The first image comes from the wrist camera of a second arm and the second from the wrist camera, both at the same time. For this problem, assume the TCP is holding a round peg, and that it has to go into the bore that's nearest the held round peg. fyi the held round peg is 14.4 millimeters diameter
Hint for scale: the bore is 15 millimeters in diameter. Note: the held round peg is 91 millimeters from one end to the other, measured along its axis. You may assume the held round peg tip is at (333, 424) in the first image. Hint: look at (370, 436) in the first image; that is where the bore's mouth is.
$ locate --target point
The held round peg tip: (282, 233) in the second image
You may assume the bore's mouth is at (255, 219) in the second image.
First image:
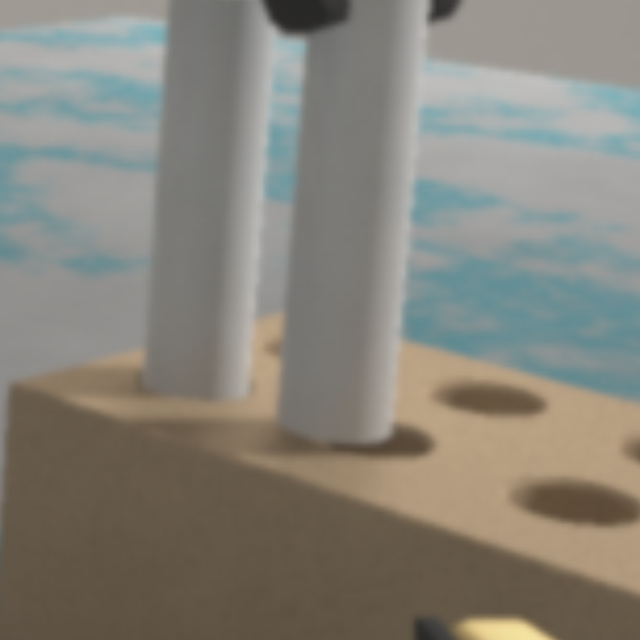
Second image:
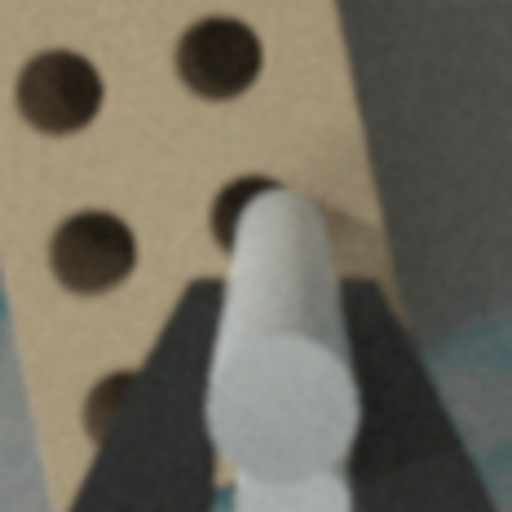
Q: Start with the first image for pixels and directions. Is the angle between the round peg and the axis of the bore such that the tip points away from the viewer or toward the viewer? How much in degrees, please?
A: 0 deg
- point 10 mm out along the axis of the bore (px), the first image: (376, 360)
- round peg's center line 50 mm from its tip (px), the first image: (365, 34)
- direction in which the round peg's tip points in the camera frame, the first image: [-0.05, 0.99, 0.14]
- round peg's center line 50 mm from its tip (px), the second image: (282, 305)
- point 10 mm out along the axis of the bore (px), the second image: (254, 229)
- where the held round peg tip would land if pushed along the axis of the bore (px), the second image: (282, 231)
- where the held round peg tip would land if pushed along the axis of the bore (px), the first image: (332, 436)
